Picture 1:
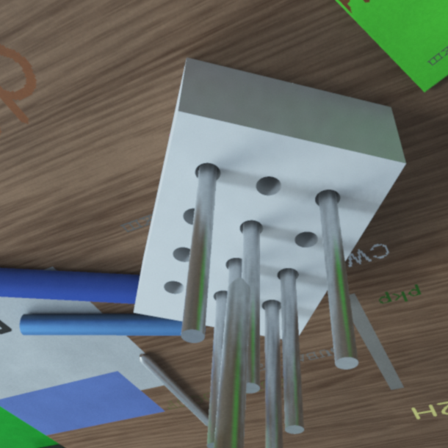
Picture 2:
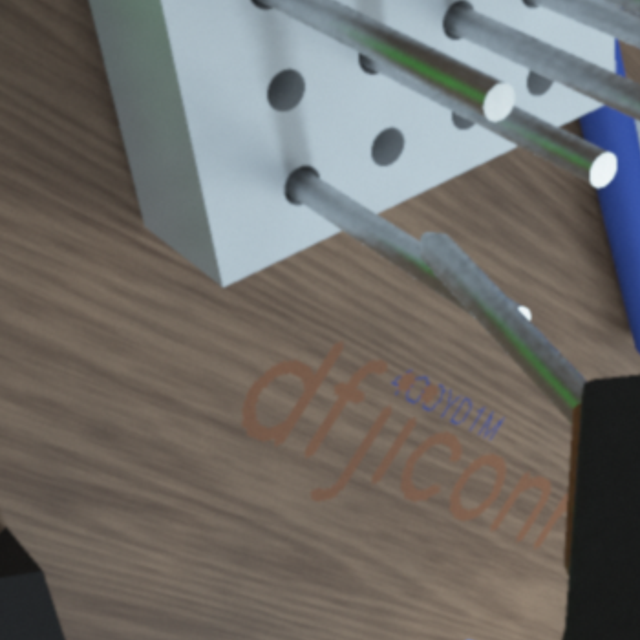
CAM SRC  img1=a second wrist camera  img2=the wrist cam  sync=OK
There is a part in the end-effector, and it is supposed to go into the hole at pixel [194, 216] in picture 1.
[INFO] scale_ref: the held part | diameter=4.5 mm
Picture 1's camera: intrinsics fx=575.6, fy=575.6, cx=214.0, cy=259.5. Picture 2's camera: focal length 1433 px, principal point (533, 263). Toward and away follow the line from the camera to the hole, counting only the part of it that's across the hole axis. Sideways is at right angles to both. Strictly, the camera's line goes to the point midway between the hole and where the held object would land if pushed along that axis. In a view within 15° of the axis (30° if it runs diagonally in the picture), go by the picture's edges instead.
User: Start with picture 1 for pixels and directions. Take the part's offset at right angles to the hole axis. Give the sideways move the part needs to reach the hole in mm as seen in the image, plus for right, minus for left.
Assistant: -11.3 mm

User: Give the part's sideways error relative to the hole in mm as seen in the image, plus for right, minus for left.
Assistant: +11.3 mm

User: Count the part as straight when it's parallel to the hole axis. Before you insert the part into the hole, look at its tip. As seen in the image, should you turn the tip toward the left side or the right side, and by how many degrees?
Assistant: The left side, 2 degrees

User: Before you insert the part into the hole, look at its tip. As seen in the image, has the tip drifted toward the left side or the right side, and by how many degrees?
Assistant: The right side, 2 degrees

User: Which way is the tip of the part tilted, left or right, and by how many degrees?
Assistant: Right, 2 degrees

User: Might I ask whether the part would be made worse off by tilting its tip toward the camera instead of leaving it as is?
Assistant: No

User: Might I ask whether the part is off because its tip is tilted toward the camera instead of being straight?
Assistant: No

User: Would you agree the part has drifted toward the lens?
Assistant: Yes

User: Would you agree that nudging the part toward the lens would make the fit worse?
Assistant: Yes

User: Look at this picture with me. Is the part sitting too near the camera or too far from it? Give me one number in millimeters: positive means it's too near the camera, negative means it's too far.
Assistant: +16.8 mm
